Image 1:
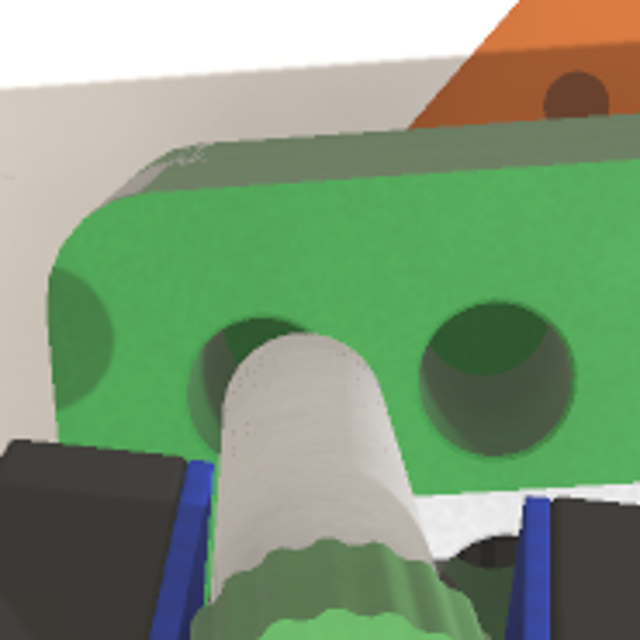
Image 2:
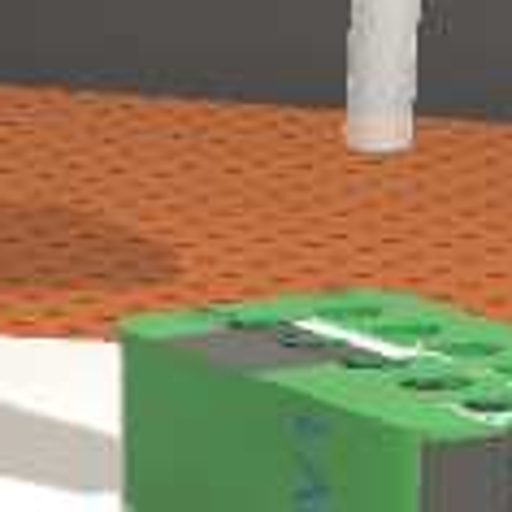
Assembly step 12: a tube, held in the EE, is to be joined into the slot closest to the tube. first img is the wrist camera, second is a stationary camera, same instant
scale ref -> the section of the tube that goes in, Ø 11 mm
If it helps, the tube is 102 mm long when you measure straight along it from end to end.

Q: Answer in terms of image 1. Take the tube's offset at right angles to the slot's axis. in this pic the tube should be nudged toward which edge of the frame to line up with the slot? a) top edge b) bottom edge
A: b

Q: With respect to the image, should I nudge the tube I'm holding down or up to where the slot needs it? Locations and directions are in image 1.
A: down

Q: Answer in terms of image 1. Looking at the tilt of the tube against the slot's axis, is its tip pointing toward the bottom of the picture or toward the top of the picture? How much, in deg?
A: down, 0.9°

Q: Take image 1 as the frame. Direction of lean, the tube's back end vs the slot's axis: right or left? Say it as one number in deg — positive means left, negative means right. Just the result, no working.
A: -3.1

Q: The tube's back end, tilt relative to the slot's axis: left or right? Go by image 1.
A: right

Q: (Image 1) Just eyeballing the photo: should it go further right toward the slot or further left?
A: It should go further left.

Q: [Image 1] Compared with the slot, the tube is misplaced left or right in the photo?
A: Right
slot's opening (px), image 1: (262, 395)
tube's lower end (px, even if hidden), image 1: (303, 412)
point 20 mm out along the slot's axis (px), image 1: (247, 436)
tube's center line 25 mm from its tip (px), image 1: (310, 469)
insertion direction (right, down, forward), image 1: [0.05, -0.31, 0.95]
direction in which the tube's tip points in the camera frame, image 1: [0.00, -0.30, 0.95]
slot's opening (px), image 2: (348, 311)
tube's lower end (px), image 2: (377, 145)
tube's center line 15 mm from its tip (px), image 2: (382, 54)
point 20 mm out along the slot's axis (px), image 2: (349, 192)
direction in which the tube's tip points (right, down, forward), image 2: [-0.02, 0.91, 0.41]
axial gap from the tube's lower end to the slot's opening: 28.3 mm
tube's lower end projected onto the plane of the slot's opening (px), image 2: (375, 313)
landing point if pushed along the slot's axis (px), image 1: (317, 357)

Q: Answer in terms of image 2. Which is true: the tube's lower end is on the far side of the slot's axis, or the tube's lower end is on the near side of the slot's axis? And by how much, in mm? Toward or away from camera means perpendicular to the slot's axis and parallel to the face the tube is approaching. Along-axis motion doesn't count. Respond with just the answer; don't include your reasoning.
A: near side, 2.4 mm

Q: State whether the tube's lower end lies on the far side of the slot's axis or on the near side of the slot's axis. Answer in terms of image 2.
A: near side
